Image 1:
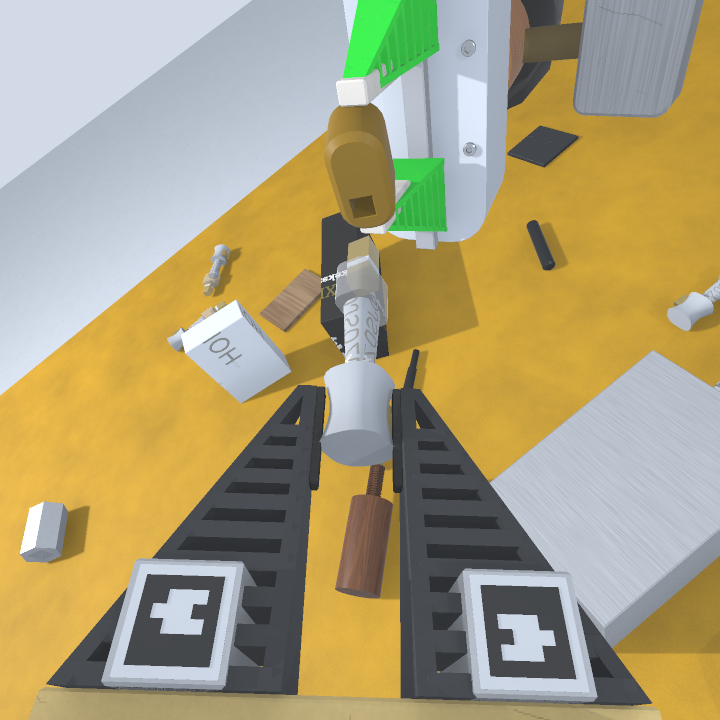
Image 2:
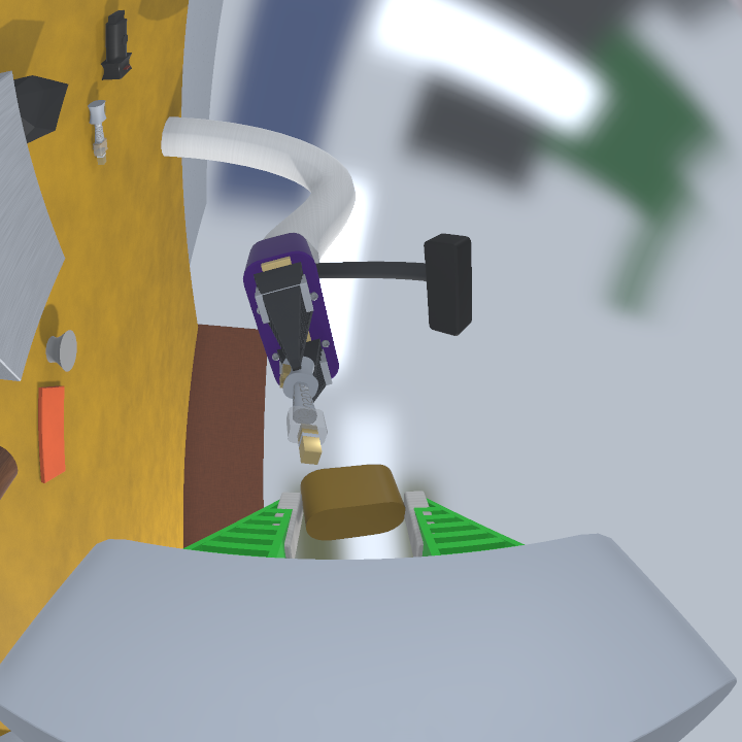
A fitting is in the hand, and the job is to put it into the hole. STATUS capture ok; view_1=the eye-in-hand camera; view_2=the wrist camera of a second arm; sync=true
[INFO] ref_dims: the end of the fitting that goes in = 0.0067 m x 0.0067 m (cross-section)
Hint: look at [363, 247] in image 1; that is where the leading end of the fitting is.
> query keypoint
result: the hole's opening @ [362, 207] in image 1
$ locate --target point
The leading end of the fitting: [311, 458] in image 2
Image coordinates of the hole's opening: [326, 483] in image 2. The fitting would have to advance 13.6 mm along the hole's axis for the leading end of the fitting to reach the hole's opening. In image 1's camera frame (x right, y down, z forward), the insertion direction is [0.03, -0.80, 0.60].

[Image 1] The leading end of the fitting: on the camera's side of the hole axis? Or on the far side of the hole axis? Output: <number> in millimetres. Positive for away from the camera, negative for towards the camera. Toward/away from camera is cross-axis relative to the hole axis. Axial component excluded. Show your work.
Image 1: tip at [363, 247], hole at [362, 207]
Image 2: tip at [311, 458], hole at [326, 483]
Let g be the gap along the axis, d the offset away from image 1's camera, and s the offset to the right in image 1
s ≈ 0.8 mm
In image 1 it looks 11.0 mm out along the axis: 0.59 g + 0.81 d = 11.0
In image 2 it looks 10.5 mm out along the axis: 0.76 g - 0.07 d + 0.65 s = 10.5
Solving: g = 13.5 mm, d = 3.8 mm
Answer: 3.8
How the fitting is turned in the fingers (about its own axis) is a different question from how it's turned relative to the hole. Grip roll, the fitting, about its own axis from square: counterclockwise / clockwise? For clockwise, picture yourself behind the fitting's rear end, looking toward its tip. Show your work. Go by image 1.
Across its tip, its midline runs from [353, 251] to [374, 243]
Square in the fingers, that would run from [352, 246] to [375, 247]
So it's rolled about 29° counterclockwise
Answer: Counterclockwise
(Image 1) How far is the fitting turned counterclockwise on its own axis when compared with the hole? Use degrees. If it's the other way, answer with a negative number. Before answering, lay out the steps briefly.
Across its tip, its midline runs from [353, 251] to [374, 243]
Matched to the hole, that would run from [352, 248] to [375, 245]
So it's rolled about 14° counterclockwise
Answer: 14
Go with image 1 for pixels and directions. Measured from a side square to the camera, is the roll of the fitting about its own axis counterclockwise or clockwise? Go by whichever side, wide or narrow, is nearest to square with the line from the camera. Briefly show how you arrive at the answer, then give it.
Across its tip, its midline runs from [353, 251] to [374, 243]
Square to the camera, that would run from [352, 246] to [375, 247]
So it's rolled about 29° counterclockwise
Answer: Counterclockwise
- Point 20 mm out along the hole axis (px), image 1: [361, 252]
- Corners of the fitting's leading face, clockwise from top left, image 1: [348, 243], [369, 234], [379, 251], [359, 258]
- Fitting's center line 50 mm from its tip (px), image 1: [359, 389]
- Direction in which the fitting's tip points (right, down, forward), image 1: [0.03, -0.80, 0.60]
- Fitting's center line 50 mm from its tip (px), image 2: [300, 384]
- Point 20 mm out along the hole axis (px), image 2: [319, 445]
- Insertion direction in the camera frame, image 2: [0.23, 0.52, -0.82]
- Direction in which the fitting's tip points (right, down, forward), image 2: [0.23, 0.52, -0.82]
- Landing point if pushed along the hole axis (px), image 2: [316, 485]
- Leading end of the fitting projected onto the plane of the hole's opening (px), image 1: [364, 217]
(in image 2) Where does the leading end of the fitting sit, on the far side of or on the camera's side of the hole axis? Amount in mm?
Camera's side, 0.3 mm
